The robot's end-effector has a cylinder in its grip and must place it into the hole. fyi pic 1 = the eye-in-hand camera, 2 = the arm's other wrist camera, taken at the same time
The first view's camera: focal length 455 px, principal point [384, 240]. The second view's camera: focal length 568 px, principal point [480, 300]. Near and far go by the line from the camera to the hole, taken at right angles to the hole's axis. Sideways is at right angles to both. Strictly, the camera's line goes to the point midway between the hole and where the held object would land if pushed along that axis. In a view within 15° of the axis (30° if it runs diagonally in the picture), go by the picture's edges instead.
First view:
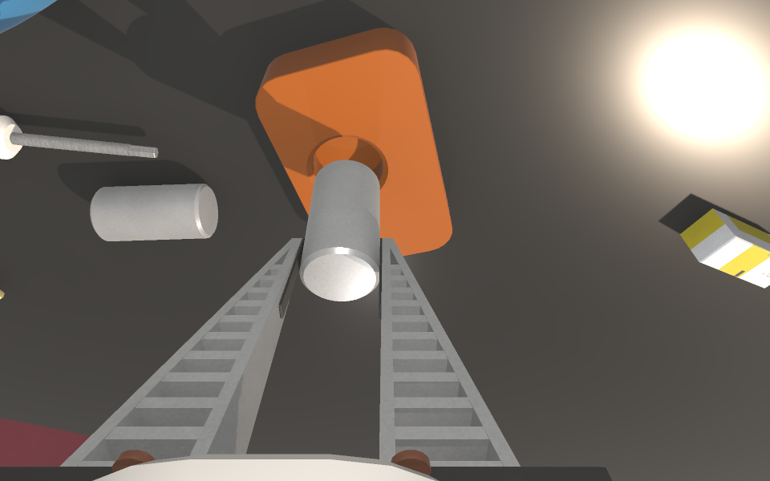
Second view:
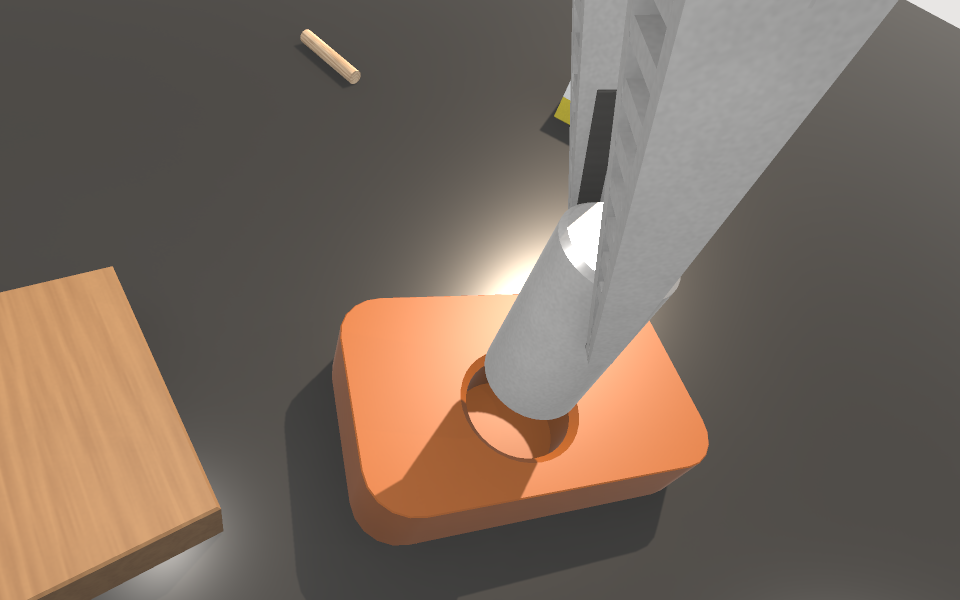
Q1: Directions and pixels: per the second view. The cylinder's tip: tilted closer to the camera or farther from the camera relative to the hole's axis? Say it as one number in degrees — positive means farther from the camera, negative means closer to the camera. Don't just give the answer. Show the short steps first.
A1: If it were straight, the cylinder would be seen about 39° from end-on
It's seen about 39° from end-on
Its back end leans 39 - 39 = 0°
Final answer: 0
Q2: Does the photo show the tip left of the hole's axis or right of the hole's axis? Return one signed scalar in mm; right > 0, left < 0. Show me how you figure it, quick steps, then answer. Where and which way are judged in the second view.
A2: Tip at [531, 376], hole at [521, 402]
Gap along the axis ≈ 12.1 mm
Pushed straight in, it lands at [514, 400]
Its miss has a component of 7.0 px left
Scale that way ≈ 3.93 px/mm
Offset = 7.0 / 3.93 = 1.8 mm
Final answer: -1.8
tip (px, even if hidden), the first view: [347, 185]
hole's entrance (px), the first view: [347, 170]
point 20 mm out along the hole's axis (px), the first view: [345, 202]
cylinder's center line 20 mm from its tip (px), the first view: [344, 220]
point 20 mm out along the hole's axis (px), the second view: [551, 361]
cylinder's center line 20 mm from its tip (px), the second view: [564, 328]
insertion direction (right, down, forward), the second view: [-0.30, 0.61, 0.73]
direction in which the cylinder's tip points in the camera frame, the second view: [-0.29, 0.61, 0.73]
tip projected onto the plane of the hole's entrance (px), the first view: [348, 166]
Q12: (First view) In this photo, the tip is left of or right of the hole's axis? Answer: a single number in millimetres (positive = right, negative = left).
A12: 0.2
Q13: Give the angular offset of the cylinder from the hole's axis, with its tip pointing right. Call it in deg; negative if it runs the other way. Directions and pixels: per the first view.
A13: 0
